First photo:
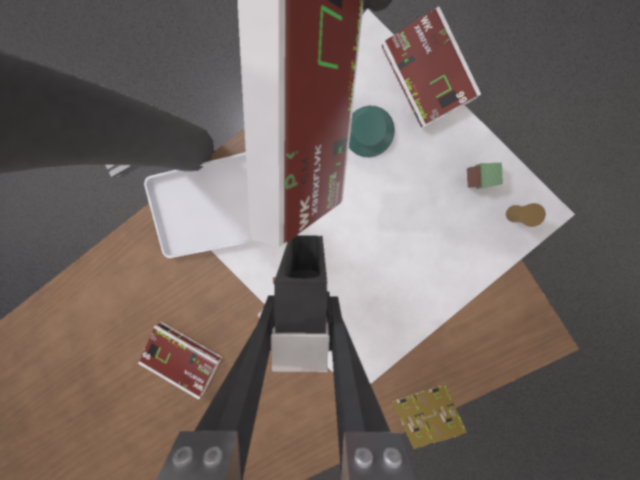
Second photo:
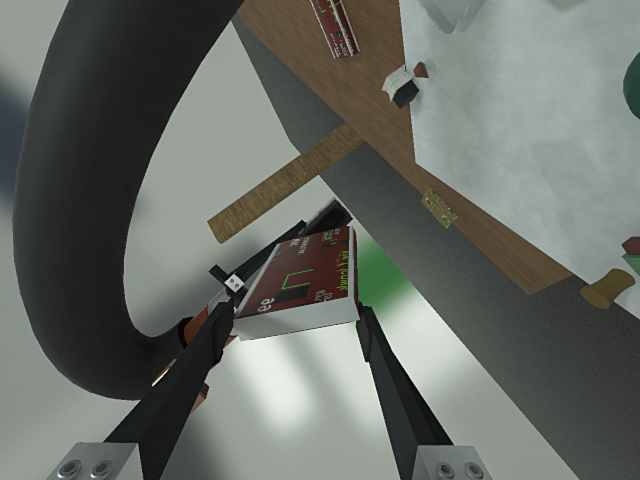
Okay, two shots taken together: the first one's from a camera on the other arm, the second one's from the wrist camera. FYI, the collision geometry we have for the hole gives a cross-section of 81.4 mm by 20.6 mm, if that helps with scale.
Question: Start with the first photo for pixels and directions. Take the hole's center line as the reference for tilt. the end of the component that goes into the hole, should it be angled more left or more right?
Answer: right

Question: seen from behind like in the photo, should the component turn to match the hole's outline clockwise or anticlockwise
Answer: anticlockwise

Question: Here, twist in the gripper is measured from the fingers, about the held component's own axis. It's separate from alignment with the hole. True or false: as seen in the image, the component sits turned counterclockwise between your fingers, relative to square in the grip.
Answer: True

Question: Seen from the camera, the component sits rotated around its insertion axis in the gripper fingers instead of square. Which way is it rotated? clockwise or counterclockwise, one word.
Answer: counterclockwise

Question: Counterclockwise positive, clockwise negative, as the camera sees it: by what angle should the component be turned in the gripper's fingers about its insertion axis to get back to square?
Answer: -20°

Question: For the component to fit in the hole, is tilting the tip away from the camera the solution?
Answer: No

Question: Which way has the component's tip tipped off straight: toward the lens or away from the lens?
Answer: Away from the lens, by 12°.
